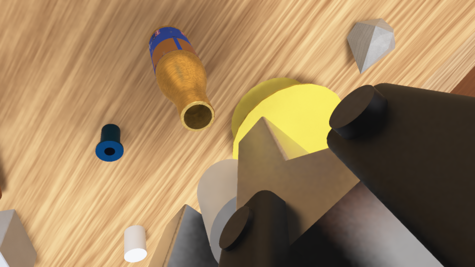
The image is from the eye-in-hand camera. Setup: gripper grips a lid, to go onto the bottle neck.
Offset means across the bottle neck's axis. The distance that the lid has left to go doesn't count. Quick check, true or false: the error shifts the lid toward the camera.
False

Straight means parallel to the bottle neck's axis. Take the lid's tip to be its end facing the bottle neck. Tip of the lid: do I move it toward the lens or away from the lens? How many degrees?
Toward the lens, 25°
